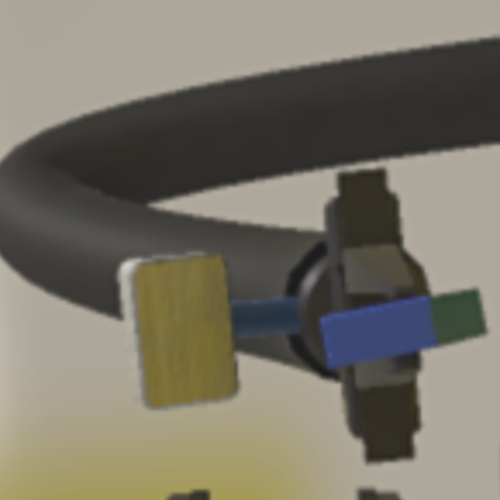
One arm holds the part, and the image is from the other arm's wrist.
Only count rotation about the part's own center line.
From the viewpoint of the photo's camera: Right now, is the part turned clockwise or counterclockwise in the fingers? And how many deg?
Counterclockwise, 6°
